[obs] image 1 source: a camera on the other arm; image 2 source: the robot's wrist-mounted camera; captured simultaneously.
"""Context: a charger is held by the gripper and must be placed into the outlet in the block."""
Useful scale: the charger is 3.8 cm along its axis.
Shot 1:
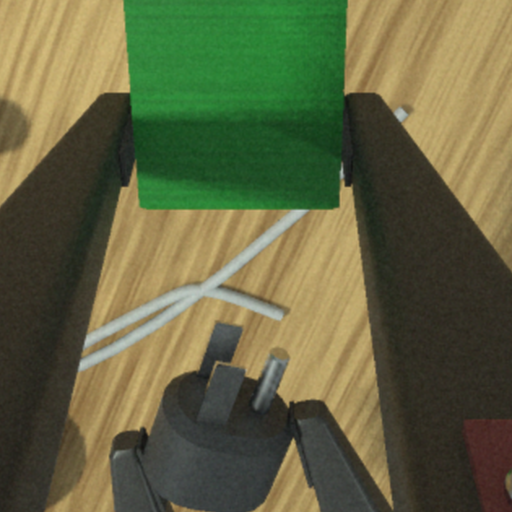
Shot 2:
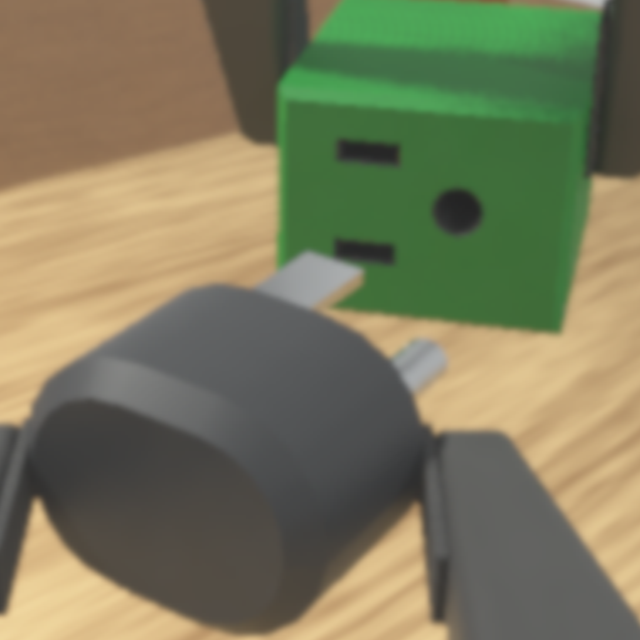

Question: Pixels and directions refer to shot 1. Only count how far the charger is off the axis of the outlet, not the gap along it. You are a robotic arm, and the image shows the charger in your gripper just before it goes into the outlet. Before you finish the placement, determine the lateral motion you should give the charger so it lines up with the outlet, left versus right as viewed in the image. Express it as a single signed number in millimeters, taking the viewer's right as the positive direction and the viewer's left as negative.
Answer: -3 mm
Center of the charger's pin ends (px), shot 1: (253, 348)
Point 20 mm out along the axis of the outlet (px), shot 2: (376, 276)
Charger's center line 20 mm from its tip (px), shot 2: (268, 422)
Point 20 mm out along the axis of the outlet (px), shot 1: (235, 262)
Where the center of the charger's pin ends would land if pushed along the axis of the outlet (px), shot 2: (439, 189)
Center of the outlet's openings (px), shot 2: (408, 207)
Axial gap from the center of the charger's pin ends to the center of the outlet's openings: 40 mm
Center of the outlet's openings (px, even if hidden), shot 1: (234, 176)
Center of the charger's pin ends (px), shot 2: (374, 339)

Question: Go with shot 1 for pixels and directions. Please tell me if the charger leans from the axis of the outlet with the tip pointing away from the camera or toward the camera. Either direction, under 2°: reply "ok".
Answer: ok

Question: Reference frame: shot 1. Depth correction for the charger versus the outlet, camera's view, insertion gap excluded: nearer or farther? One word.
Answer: farther
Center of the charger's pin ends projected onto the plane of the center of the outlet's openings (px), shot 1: (252, 183)
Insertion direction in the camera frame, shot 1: [0.00, -0.91, -0.42]

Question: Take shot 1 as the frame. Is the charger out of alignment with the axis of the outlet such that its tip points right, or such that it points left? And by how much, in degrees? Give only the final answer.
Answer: 18° right
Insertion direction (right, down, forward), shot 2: [0.26, -0.50, 0.83]
